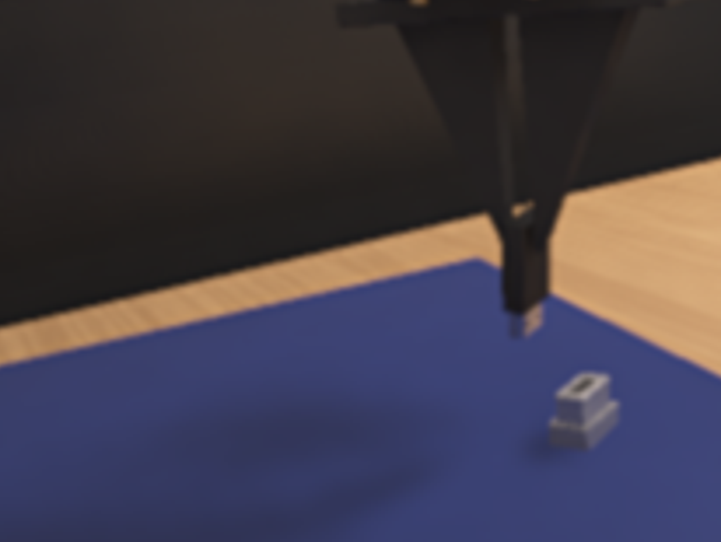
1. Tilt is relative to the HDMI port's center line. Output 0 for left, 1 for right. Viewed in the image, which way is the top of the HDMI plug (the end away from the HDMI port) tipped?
1
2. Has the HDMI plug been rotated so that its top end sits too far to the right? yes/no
yes
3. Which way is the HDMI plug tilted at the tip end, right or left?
Left
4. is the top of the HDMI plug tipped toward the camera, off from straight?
yes
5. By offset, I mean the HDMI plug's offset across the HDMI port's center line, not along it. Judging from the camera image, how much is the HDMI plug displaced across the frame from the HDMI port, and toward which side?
17.2 mm toward the left
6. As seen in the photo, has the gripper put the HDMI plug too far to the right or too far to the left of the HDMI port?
It has put it too far to the left.
